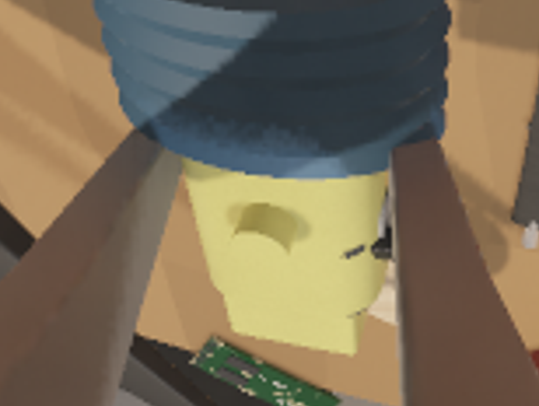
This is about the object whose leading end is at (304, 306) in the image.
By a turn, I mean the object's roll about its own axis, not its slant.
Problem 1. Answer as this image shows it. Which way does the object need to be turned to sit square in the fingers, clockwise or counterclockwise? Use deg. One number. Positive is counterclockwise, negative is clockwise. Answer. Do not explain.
13
